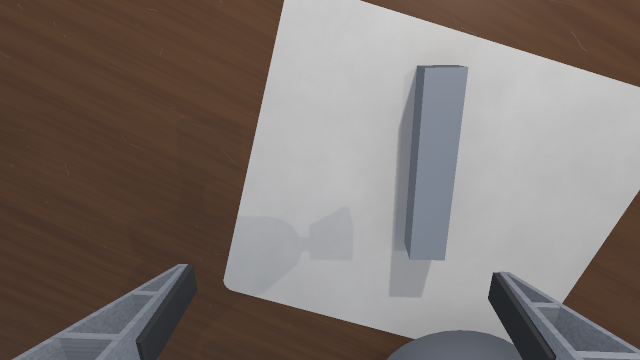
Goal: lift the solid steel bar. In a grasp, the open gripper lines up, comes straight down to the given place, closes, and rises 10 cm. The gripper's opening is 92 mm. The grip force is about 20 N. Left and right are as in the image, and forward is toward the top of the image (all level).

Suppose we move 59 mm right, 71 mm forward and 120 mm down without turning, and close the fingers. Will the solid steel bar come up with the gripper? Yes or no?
No

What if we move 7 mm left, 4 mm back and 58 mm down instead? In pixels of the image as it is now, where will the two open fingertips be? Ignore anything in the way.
[229, 208] and [424, 211]

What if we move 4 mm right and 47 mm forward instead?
[188, 135] and [537, 136]

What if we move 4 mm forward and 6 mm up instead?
[185, 278] and [501, 286]

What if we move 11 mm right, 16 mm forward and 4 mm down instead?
[229, 228] and [531, 233]

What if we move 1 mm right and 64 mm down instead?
[247, 196] and [438, 198]

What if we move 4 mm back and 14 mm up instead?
[179, 317] and [506, 328]

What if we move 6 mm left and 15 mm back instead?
[183, 312] and [462, 321]

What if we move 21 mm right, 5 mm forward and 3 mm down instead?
[261, 260] and [557, 267]
